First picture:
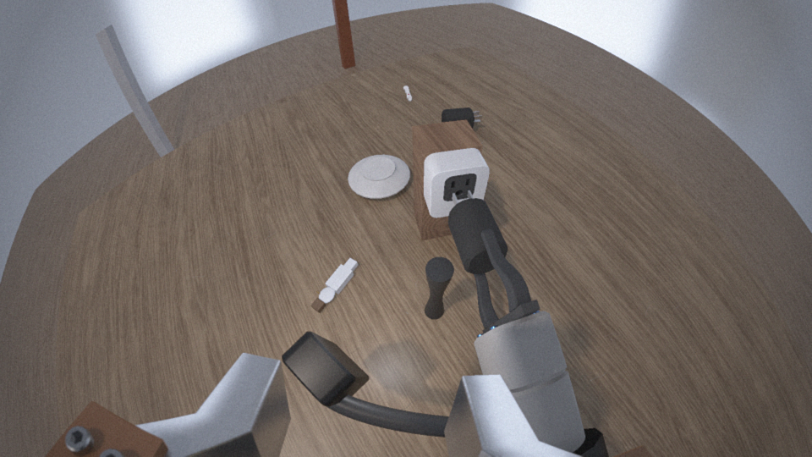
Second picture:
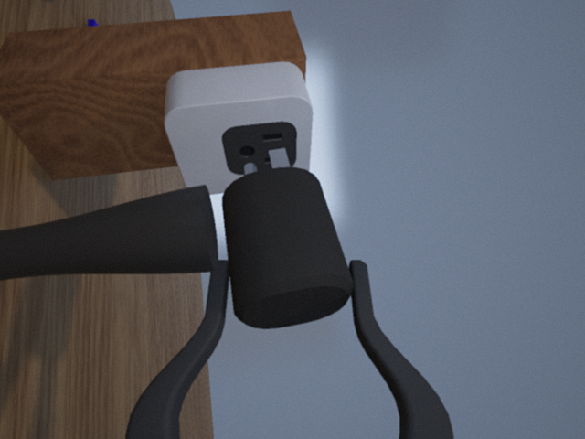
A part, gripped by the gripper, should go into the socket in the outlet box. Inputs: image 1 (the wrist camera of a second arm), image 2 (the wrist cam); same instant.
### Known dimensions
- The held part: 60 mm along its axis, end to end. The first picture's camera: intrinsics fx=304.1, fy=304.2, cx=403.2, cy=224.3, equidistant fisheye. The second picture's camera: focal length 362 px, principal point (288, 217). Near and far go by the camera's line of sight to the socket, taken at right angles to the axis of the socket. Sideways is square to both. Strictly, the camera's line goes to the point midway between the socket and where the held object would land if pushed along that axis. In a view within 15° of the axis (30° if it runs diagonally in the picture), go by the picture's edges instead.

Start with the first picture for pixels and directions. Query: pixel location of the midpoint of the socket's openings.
(460, 188)

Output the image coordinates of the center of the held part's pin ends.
(460, 198)

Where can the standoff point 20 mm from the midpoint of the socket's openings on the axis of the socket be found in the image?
(467, 206)

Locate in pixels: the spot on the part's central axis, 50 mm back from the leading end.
(482, 249)

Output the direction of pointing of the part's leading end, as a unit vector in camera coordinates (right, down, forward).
[-0.20, -0.76, 0.63]

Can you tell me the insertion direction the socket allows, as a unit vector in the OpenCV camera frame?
[-0.20, -0.78, 0.60]

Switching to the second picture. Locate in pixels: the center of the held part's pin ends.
(264, 164)

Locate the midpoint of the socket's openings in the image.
(260, 150)

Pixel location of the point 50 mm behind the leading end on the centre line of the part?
(289, 277)

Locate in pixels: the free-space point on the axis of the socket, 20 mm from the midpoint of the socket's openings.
(266, 186)

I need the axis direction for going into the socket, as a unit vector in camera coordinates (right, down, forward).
[-0.16, -0.80, 0.58]

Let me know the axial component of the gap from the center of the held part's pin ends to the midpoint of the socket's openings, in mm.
11.7 mm

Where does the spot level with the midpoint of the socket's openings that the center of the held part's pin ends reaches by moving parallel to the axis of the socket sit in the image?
(261, 143)

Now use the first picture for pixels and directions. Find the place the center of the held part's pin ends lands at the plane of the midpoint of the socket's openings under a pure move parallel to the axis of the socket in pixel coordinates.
(455, 188)

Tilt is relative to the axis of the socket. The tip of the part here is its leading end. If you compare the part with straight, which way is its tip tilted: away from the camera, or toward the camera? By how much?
Away from the camera, 2 degrees

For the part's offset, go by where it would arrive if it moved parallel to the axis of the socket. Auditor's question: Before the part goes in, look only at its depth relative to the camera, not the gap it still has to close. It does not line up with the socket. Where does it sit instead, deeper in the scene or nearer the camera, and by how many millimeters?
Nearer the camera, 1.7 mm

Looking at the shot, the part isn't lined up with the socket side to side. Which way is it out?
Left

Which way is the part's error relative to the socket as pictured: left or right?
Left
